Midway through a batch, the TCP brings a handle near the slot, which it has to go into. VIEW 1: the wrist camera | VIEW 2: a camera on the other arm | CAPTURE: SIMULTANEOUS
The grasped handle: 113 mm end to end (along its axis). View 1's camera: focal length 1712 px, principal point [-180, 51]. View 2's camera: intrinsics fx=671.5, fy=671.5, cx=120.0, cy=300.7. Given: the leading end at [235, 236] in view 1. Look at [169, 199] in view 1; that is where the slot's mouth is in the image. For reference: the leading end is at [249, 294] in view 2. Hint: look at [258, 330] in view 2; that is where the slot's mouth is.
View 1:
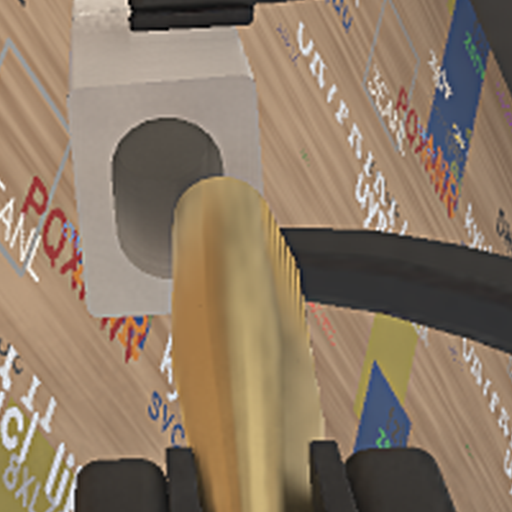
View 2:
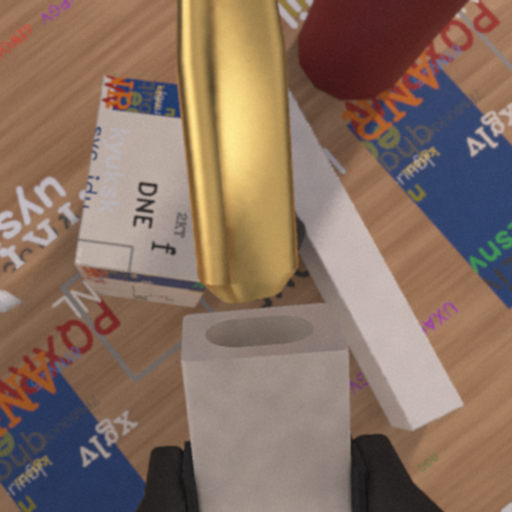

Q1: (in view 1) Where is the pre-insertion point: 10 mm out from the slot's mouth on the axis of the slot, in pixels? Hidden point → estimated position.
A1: [173, 230]
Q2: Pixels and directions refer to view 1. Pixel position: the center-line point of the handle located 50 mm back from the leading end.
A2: [252, 461]
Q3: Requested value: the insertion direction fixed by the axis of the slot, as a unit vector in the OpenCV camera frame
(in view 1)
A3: [0.15, -0.25, 0.96]
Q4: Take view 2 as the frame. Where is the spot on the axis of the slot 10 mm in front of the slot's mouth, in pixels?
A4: [255, 278]
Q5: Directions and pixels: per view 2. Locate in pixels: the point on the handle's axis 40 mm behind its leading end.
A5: [229, 39]
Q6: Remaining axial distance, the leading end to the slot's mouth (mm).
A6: 10 mm
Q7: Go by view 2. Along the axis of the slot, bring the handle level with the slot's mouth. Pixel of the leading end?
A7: [253, 346]
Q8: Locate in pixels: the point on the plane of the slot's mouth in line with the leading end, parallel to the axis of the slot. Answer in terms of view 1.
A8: [228, 206]
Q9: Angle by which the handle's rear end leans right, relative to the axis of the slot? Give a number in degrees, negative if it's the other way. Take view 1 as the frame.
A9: -3
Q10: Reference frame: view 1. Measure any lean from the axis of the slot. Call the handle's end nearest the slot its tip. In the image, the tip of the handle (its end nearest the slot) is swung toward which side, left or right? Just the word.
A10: right
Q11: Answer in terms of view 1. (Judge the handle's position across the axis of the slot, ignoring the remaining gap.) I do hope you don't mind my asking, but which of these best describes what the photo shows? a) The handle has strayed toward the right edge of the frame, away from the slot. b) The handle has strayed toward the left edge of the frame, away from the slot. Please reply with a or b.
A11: a
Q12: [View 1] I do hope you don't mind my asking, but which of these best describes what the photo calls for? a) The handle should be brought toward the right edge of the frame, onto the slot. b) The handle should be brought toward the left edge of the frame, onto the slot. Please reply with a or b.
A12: b
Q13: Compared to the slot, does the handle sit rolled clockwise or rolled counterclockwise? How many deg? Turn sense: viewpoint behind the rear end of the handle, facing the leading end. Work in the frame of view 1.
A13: Counterclockwise, 20°
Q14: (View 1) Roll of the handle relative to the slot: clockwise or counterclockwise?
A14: Counterclockwise
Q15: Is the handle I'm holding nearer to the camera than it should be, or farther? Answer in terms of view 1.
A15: It's farther than it should be.
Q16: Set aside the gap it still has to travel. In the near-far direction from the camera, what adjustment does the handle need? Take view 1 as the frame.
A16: Move it nearer the camera.
